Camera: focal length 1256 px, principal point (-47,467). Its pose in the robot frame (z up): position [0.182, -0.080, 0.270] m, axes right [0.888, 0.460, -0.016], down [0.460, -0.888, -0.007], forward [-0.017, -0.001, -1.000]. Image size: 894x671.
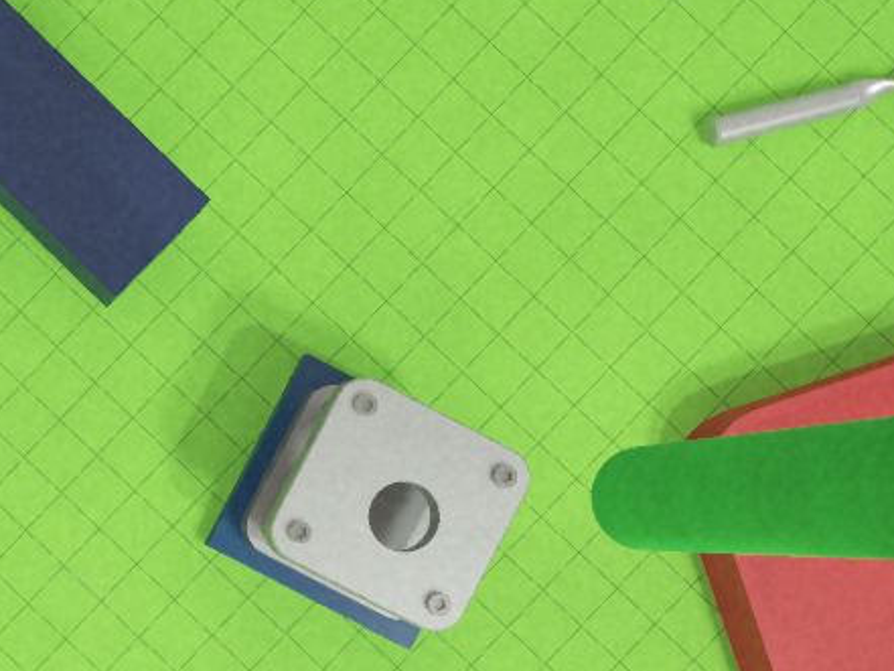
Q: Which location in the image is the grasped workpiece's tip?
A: (643,498)
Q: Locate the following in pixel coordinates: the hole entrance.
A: (404,516)
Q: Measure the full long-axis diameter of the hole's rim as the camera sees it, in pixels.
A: 72
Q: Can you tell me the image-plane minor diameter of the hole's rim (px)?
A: 71
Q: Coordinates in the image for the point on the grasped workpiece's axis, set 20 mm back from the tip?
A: (743,494)
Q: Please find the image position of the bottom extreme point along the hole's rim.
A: (401,552)
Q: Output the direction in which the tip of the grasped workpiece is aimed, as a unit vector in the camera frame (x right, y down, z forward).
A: [0.02, 0.05, 1.00]
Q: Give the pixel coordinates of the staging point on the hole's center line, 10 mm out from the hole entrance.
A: (422,518)
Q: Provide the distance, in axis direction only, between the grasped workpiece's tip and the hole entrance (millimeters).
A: 84.8
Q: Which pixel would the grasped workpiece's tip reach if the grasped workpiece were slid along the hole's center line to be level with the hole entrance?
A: (405,490)
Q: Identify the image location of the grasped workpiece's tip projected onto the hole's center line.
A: (641,539)
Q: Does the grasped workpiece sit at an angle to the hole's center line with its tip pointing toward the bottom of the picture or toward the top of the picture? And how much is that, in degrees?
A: 2.3 degrees down
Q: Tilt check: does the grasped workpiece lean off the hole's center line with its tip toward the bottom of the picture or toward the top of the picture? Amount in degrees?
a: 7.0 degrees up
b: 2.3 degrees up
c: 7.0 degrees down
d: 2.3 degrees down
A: d
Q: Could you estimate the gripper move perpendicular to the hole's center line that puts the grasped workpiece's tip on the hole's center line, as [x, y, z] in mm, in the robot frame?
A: [2.1, -4.6, 0.0]
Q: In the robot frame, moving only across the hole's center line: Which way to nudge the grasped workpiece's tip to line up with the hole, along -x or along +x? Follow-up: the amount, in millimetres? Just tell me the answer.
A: 2.1 mm +x
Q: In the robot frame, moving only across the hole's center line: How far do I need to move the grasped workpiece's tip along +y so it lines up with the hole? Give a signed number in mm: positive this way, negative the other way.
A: -4.6
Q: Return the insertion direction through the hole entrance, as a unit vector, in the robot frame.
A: [0.00, 0.00, -1.00]
